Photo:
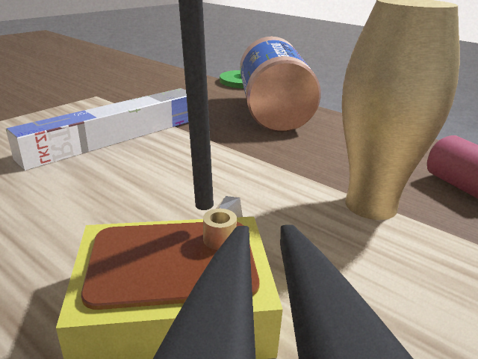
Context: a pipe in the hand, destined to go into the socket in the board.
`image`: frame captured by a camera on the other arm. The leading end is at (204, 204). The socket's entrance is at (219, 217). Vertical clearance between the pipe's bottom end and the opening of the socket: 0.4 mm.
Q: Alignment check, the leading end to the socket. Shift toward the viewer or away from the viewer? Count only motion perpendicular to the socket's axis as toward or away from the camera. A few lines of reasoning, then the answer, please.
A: Leading end at (204, 204), socket at (219, 217)
Gap along the axis ≈ 0.4 mm
Pushed straight in, it lands at (204, 205)
Its miss has a component of 12.0 px away from the viewer
Scale that way ≈ 1.3 px/mm
Offset = 12.0 / 1.3 = 9.2 mm
So: Toward
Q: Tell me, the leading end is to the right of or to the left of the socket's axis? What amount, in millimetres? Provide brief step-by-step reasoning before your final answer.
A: Leading end at (204, 204), socket at (219, 217)
Gap along the axis ≈ 0.4 mm
Pushed straight in, it lands at (204, 205)
Its miss has a component of 15.5 px to the left
Scale that way ≈ 2.35 px/mm
Offset = 15.5 / 2.35 = 6.6 mm
So: Left, 6.6 mm
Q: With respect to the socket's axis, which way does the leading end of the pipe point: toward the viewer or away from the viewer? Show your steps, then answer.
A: Leading end at (204, 204)
50 mm back along its center line: (197, 94)
If it were straight, that would be at (203, 92)
The difference has a component of 1.7 px toward the viewer
At about 0.84 px/mm, that's 1.7 / 0.84 = 2.0 mm
Its rear end leans asin(2.0 / 50) = 2° that way, so its leading end points away from the viewer
So: Away
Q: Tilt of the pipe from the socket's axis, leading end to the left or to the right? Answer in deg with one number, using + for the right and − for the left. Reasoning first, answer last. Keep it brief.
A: Leading end at (204, 204)
50 mm back along its center line: (197, 94)
If it were straight, that would be at (203, 92)
The difference has a component of 6.7 px to the left
At about 2.68 px/mm, that's 6.7 / 2.68 = 2.5 mm
Its rear end leans asin(2.5 / 50) = 3° that way, so its leading end points to the right
So: 3
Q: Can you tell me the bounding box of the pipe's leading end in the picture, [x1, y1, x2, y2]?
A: [195, 199, 213, 210]
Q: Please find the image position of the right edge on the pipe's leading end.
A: (213, 204)
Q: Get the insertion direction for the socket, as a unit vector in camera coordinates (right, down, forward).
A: [-0.03, 0.87, 0.49]
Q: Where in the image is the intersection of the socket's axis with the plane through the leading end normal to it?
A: (219, 216)
